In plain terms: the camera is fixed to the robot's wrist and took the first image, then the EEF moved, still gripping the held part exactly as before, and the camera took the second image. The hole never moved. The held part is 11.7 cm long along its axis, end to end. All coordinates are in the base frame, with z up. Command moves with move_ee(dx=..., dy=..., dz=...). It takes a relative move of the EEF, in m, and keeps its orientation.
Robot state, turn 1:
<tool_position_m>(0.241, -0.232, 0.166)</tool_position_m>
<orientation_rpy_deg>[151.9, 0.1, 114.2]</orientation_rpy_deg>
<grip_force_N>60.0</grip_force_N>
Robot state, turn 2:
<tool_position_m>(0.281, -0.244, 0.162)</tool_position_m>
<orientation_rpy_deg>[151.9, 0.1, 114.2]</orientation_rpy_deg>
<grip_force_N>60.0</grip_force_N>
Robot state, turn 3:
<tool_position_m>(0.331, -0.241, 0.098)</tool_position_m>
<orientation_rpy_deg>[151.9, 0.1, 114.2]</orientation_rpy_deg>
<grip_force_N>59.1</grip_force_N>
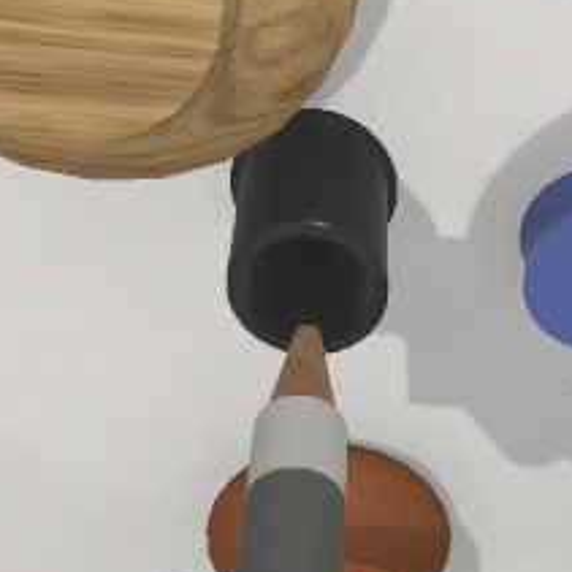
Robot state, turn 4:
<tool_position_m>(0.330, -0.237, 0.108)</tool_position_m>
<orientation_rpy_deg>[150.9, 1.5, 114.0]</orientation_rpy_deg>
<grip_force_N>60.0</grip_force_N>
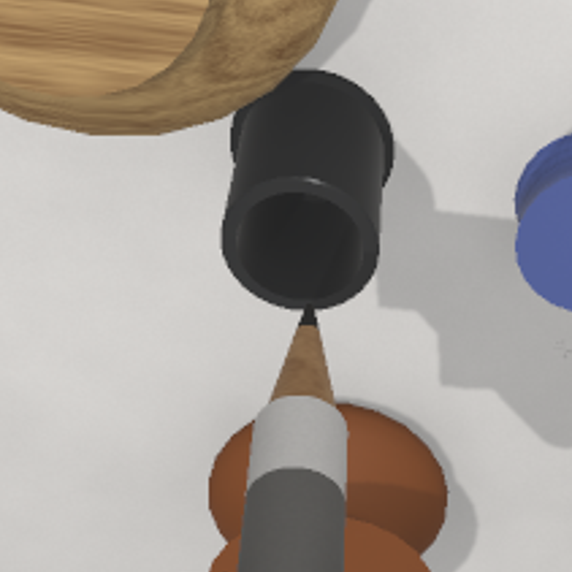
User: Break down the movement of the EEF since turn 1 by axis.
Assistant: (0.089, -0.005, -0.058)
